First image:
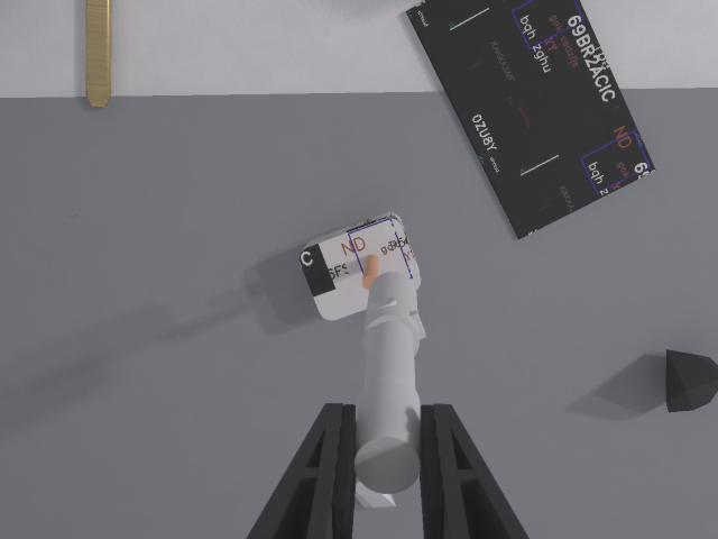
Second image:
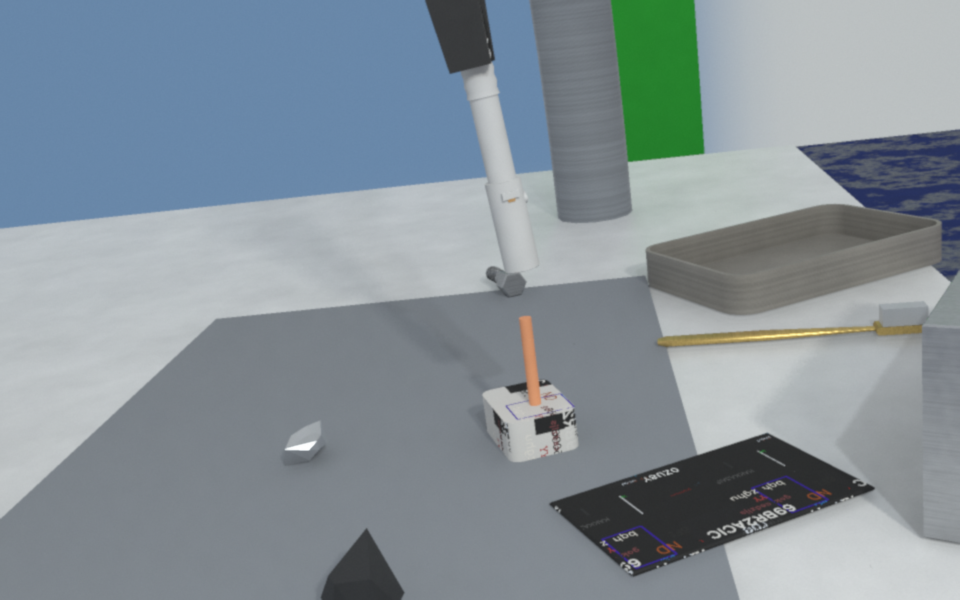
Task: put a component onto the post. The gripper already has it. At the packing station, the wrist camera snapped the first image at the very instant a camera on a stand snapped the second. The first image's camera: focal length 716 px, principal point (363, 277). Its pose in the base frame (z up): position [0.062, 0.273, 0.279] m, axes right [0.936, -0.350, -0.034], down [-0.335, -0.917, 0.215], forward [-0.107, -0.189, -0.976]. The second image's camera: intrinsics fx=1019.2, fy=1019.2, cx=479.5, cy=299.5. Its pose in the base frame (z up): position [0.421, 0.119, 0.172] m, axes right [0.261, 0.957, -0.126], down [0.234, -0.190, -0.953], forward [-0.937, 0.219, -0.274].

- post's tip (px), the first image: (369, 282)
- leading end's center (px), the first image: (392, 293)
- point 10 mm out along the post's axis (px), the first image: (368, 289)
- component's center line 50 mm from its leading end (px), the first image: (390, 366)
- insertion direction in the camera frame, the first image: [0.03, -0.21, 0.98]
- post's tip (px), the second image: (525, 317)
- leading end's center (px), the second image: (522, 268)
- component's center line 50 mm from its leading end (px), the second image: (494, 143)
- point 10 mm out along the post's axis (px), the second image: (522, 294)
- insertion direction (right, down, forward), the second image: [0.13, 0.95, 0.27]
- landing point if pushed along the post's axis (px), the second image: (528, 323)
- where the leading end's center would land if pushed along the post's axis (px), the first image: (392, 277)
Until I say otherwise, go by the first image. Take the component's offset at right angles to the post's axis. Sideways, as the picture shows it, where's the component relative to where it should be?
Too far right
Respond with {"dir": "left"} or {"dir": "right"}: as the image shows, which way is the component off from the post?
{"dir": "right"}
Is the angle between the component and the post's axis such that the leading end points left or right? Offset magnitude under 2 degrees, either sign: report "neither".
neither
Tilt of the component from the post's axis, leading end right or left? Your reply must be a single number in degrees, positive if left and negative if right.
-1
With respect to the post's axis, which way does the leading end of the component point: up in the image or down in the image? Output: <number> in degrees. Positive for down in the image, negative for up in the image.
-6
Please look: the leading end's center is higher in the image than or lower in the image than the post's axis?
higher
